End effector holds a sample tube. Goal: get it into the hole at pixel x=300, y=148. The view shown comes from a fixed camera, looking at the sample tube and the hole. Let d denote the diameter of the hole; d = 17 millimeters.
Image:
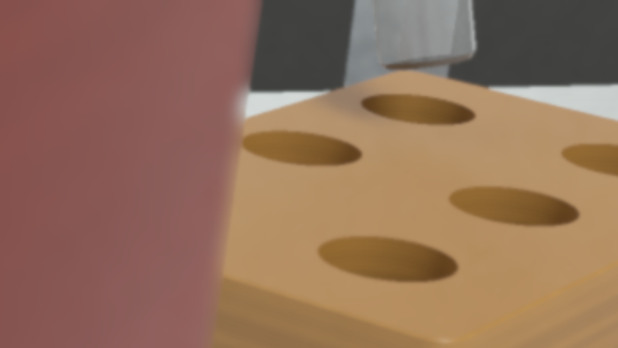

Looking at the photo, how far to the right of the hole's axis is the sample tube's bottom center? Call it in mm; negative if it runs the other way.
15.7
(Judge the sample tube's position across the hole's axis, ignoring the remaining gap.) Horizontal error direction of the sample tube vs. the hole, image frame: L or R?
R
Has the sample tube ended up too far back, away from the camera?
Yes
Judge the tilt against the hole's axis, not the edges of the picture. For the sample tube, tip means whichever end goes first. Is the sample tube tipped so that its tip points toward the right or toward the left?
Its tip points toward the right.
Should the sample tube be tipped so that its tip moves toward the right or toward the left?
Its tip should move toward the left.
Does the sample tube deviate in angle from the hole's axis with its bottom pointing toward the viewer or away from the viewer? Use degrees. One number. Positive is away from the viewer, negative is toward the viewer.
-6
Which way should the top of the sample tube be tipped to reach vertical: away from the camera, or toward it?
toward
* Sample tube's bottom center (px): (427,62)
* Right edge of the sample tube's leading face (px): (471,56)
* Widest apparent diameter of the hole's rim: 123 px
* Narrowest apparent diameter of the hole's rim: 33 px
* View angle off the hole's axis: 75°
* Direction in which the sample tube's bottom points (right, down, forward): [0.14, 0.95, 0.27]
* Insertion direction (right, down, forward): [-0.07, 0.91, 0.40]
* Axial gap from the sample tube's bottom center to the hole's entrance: 9.6 mm
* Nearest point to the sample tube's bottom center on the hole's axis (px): (309,79)
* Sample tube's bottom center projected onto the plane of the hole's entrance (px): (417,127)
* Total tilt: 15°
